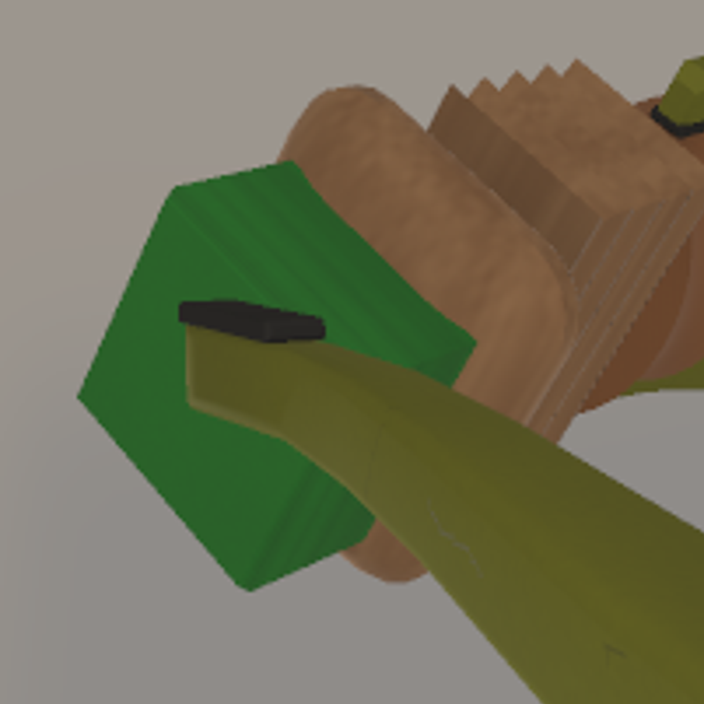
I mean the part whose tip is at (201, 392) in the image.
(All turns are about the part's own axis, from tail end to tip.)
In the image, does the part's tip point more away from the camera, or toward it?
Toward

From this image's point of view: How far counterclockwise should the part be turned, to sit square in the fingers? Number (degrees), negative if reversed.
3
